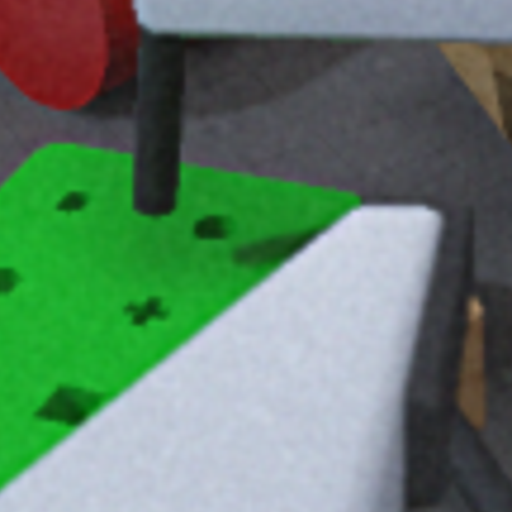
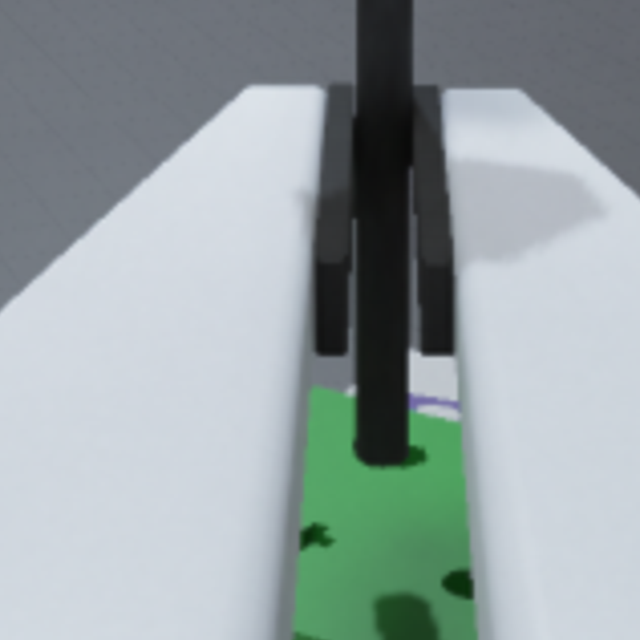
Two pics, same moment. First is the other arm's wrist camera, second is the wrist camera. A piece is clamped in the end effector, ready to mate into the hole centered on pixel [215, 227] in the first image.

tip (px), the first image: (155, 204)
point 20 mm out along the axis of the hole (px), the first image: (200, 48)
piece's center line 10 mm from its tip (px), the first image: (159, 110)
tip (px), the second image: (381, 452)
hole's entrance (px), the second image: (471, 583)
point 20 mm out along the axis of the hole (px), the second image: (471, 328)
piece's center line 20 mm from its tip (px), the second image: (383, 217)
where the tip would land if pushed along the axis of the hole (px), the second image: (381, 546)
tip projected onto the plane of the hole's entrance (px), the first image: (161, 273)
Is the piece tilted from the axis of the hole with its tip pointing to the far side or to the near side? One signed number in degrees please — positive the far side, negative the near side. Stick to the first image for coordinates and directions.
0
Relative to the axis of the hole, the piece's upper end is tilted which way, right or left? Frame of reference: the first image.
right
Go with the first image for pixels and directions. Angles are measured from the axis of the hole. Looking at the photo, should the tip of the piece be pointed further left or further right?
It should be pointed further right.
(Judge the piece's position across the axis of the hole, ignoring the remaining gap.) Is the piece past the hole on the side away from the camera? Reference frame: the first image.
No
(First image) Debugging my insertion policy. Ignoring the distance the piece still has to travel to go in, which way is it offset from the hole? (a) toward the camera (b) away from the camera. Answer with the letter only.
a
